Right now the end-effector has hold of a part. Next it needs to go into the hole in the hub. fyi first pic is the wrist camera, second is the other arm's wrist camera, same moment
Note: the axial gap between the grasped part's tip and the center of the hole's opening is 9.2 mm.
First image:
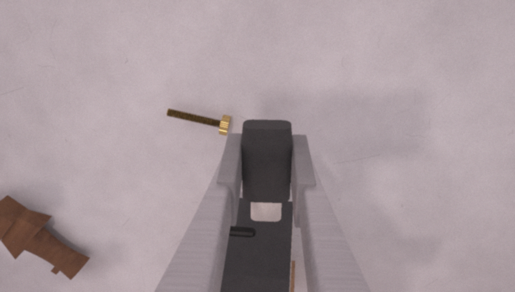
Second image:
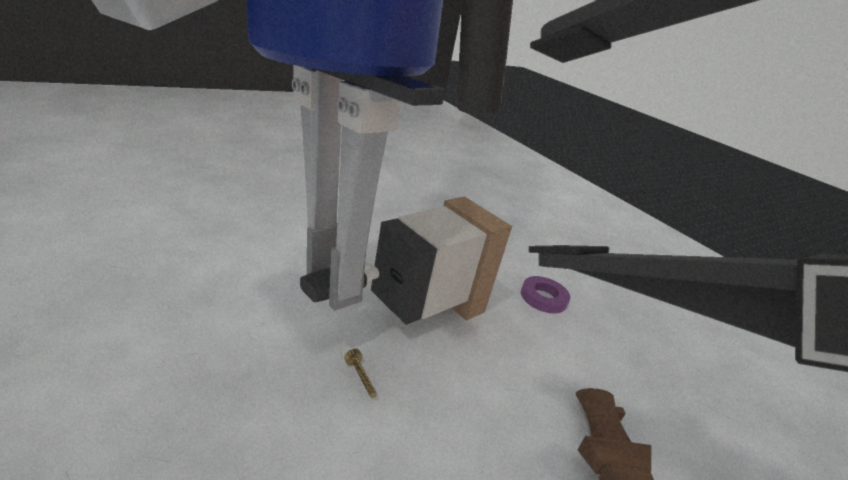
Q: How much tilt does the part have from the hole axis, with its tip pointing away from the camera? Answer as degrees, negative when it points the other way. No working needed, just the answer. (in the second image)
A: 0.3
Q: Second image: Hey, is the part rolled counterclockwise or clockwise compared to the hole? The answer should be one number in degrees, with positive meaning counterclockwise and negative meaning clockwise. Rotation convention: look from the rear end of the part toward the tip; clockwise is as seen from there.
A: 3.3
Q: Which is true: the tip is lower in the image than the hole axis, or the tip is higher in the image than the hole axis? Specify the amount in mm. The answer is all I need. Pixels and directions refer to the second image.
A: Higher, 8 mm
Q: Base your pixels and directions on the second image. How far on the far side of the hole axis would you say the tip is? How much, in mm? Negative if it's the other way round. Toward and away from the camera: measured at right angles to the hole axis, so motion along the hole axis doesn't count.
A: 7
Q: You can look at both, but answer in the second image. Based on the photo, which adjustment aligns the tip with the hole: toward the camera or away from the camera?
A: Toward
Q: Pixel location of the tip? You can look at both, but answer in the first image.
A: (265, 216)
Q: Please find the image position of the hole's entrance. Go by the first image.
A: (241, 231)
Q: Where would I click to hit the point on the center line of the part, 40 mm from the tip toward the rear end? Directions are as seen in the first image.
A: (267, 125)
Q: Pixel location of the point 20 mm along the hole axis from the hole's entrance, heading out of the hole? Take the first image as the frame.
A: (240, 191)
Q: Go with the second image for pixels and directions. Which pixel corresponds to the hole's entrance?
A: (396, 276)
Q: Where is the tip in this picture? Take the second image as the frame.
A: (372, 269)
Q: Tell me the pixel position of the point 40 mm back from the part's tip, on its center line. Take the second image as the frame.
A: (309, 289)
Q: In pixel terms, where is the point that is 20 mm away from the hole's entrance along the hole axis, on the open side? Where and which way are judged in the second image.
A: (367, 285)
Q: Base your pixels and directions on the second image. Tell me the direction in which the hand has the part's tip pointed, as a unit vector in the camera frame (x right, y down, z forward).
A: [0.75, -0.21, 0.63]
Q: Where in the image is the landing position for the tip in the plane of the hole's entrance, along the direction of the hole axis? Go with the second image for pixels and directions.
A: (385, 265)
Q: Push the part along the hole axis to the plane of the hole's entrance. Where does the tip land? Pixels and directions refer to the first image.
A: (265, 234)
